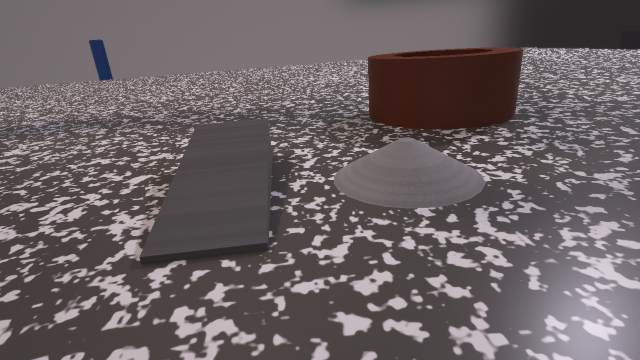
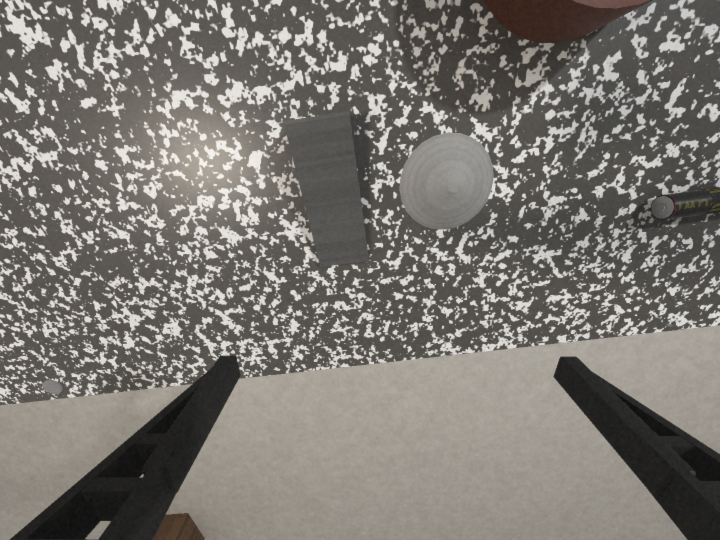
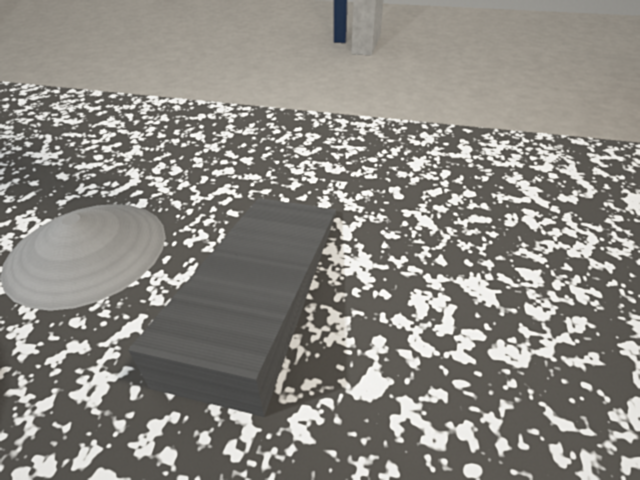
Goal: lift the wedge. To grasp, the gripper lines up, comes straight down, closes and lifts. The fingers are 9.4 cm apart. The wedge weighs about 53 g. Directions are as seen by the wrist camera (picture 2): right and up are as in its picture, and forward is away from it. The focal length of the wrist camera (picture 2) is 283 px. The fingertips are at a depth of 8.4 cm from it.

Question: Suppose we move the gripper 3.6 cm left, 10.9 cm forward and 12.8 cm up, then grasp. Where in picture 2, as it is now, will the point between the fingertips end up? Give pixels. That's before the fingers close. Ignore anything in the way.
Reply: (323, 124)

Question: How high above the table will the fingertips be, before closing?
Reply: 0.5 cm

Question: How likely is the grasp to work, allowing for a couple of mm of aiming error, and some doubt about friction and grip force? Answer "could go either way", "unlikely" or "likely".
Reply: likely
